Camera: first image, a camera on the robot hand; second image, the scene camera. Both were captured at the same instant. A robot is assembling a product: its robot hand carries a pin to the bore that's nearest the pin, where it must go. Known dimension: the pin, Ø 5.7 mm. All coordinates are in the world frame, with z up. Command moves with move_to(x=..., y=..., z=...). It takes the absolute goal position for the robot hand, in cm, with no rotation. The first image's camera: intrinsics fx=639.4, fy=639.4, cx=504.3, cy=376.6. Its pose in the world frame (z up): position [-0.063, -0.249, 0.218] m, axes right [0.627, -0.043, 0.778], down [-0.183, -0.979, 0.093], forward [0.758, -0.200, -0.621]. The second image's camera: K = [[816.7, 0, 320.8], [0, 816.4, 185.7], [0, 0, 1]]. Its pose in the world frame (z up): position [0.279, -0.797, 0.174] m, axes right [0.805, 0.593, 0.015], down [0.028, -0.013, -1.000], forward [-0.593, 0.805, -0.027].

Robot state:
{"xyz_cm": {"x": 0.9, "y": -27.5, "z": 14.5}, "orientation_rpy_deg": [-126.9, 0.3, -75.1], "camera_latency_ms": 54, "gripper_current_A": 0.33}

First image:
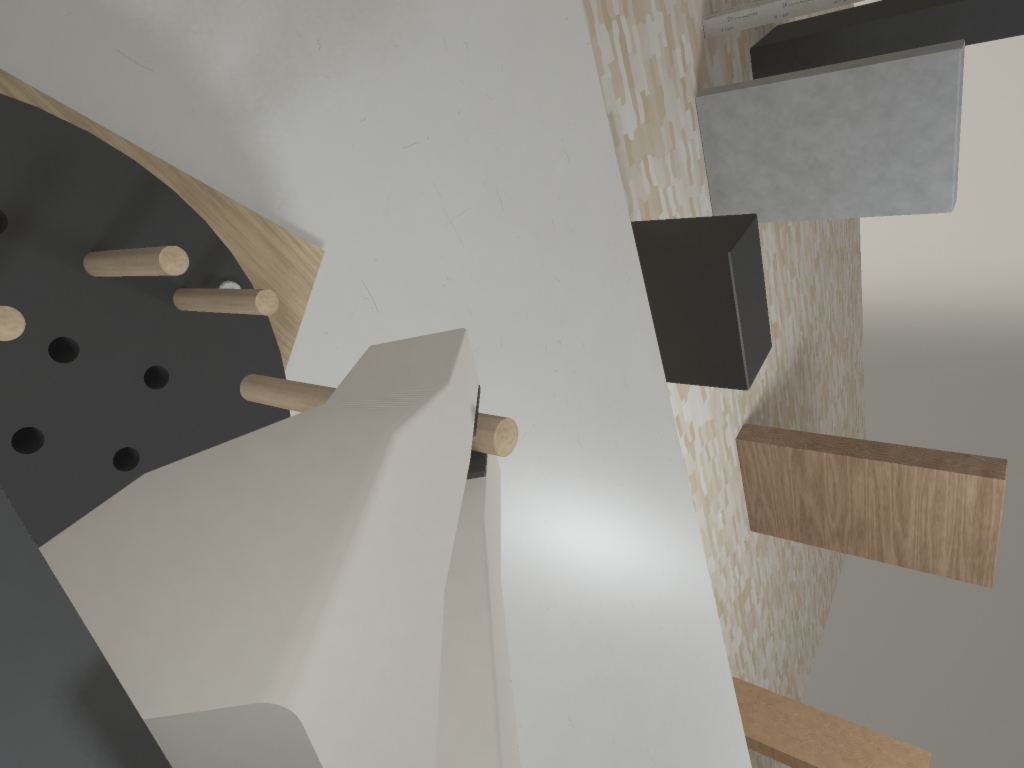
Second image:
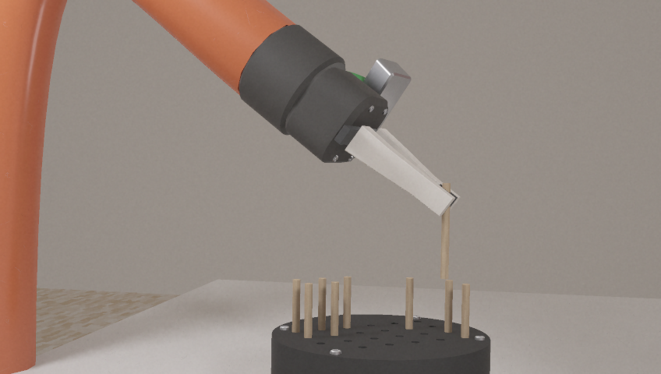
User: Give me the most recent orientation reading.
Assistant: [-126.9, 0.3, -75.1]
